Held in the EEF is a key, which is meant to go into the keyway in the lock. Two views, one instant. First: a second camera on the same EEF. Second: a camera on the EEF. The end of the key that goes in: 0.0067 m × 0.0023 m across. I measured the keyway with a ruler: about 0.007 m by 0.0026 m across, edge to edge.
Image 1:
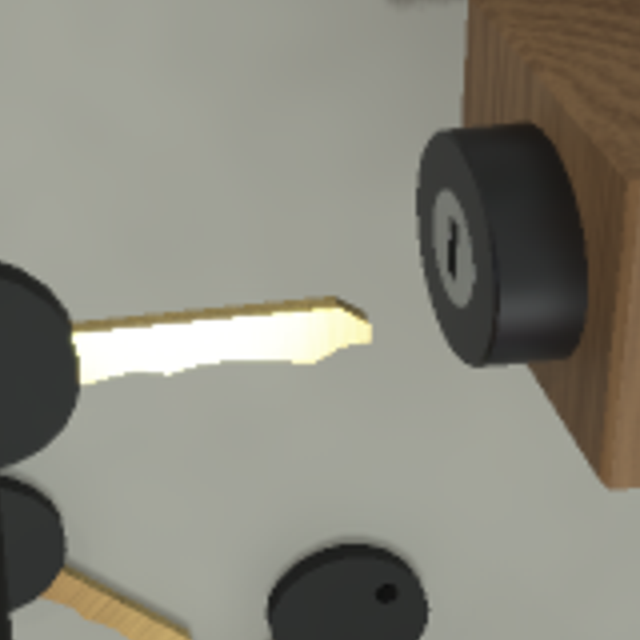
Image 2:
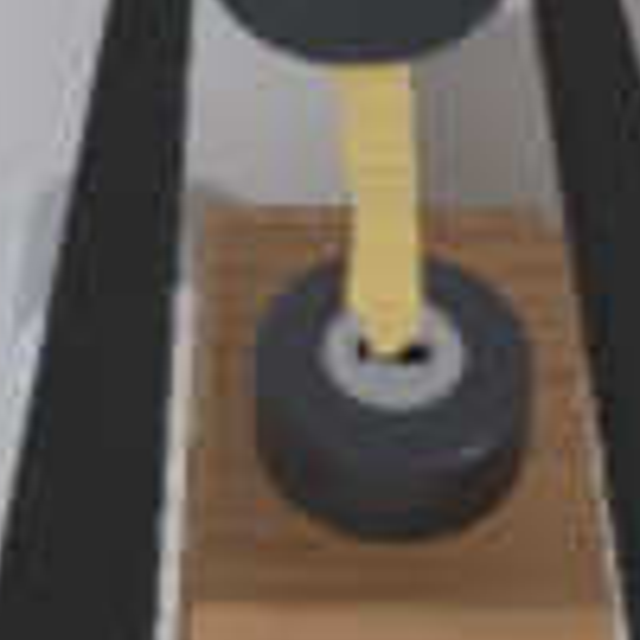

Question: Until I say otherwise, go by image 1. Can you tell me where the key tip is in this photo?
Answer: (367, 326)

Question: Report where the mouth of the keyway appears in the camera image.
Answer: (452, 248)

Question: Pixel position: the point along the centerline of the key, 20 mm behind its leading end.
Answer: (173, 345)

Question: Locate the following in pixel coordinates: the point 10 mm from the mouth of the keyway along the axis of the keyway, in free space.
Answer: (361, 256)

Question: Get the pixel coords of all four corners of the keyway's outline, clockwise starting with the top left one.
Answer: (450, 214), (458, 226), (455, 282), (447, 269)

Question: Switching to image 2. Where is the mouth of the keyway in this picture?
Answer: (393, 352)

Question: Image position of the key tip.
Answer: (383, 346)

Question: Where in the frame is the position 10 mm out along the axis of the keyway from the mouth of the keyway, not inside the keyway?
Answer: (396, 271)

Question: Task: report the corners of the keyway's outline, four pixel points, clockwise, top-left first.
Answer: (355, 340), (431, 341), (432, 364), (355, 363)

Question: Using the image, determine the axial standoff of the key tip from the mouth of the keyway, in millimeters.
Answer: 12.4

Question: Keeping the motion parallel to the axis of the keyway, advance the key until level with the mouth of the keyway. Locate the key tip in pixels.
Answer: (380, 448)

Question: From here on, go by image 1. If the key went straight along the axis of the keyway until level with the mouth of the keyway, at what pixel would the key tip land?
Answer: (486, 315)

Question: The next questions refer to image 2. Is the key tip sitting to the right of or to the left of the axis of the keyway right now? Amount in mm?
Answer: 0.9 mm left

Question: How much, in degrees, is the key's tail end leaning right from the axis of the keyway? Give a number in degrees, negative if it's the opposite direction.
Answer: -4

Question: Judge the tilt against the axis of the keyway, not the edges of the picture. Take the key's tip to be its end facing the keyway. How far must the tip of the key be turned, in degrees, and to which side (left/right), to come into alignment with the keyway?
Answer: 4 degrees, left

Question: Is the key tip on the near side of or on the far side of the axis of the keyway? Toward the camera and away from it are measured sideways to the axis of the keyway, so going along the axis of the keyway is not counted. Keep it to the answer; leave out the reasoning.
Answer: Near side

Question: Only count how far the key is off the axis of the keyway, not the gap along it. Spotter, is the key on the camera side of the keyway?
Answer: Yes

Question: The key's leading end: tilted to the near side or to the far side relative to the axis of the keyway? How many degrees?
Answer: 4 degrees to the near side

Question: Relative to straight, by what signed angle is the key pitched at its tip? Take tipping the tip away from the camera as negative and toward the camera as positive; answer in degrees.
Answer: +4°

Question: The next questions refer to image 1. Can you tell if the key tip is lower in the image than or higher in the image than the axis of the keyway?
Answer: Lower
